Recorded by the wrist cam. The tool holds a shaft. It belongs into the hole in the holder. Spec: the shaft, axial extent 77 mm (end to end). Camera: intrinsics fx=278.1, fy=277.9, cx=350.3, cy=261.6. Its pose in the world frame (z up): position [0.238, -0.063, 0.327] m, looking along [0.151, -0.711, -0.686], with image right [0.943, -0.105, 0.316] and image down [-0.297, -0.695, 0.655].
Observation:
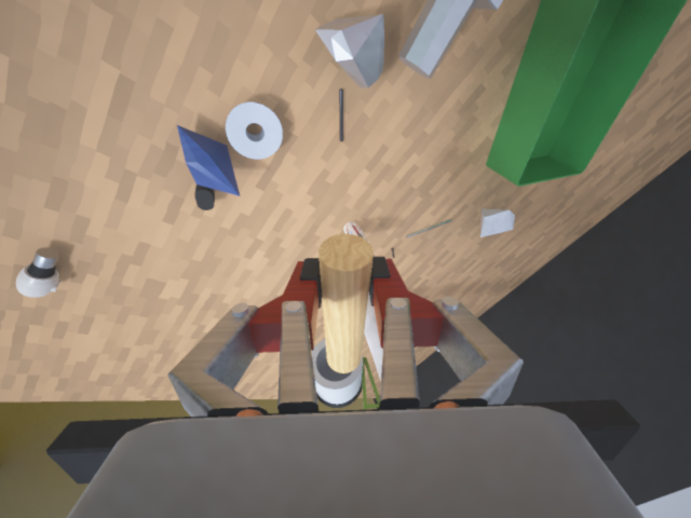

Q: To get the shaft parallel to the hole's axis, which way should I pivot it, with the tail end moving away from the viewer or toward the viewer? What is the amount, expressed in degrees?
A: 2.9° toward
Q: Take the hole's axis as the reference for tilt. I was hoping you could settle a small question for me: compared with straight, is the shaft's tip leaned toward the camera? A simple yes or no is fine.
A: Yes
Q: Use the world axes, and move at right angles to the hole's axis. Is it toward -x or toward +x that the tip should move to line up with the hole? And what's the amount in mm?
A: 4 mm -x
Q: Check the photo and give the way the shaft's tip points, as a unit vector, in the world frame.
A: [-0.13, -0.99, -0.04]
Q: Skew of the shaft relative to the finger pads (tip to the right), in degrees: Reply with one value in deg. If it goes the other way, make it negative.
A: -1.8
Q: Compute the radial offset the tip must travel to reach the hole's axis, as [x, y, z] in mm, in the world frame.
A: [-4.4, 0.5, -1.7]
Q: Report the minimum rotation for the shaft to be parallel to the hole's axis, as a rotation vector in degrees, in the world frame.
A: [2, 0, 3]
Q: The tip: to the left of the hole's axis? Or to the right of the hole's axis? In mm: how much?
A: 5 mm right
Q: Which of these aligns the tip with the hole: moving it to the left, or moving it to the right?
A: left
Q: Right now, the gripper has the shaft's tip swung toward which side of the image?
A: Left
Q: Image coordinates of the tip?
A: [344, 356]
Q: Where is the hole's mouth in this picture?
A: [335, 361]
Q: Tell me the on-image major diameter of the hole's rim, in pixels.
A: 40
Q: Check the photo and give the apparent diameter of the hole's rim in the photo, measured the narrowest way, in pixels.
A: 38
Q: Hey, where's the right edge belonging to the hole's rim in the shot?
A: [355, 359]
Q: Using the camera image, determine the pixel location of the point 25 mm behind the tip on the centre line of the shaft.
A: [344, 331]
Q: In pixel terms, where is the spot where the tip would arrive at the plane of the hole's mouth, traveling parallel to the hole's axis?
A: [344, 361]
